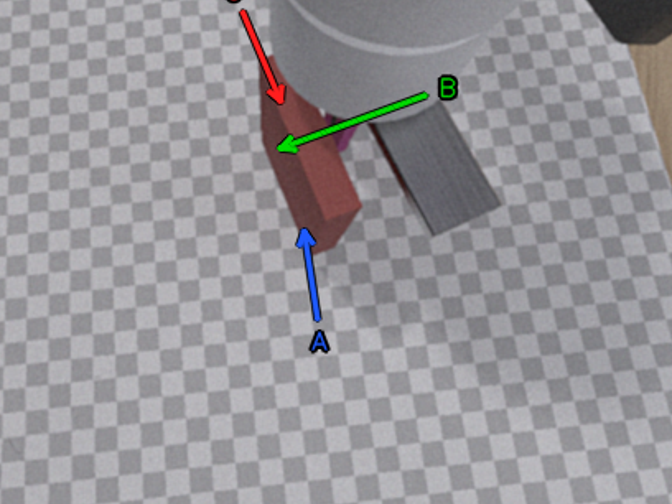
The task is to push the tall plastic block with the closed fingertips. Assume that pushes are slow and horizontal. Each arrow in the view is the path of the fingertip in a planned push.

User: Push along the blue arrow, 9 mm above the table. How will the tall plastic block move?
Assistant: It slides along with almost no turn.

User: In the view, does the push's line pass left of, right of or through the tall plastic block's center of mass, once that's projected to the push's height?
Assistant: Through it

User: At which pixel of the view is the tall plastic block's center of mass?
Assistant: (301, 167)

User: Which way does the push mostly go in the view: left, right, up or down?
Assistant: up
